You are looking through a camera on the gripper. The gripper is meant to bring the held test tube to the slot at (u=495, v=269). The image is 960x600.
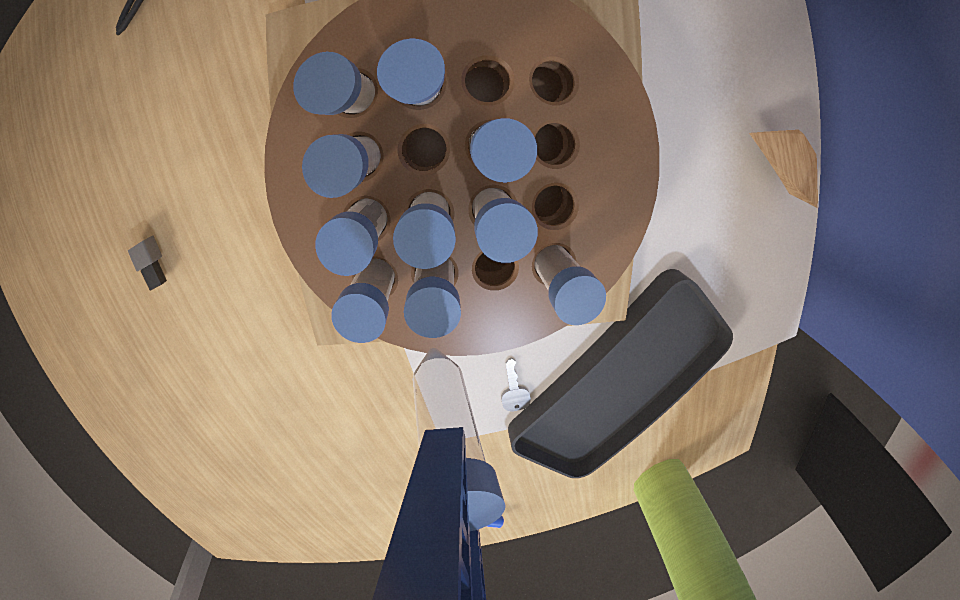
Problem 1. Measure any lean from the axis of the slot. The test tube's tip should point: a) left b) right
b

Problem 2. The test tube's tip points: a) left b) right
a

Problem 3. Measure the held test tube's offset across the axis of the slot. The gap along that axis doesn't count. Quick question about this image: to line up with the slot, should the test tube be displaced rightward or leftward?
It should be displaced rightward.

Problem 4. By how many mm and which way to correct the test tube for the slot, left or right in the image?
30.3 mm right

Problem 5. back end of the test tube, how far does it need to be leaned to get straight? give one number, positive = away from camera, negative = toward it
-2.0°

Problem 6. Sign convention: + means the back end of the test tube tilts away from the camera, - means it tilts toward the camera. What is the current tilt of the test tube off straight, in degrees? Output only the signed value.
+2.0

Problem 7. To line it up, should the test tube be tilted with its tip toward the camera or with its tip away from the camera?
Tilt it 2.0° with its tip away from the camera.

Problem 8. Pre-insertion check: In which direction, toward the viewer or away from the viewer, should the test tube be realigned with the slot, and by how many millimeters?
Toward the viewer, 14.5 mm

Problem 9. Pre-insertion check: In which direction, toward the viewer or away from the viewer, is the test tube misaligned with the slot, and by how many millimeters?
Away from the viewer, 14.5 mm
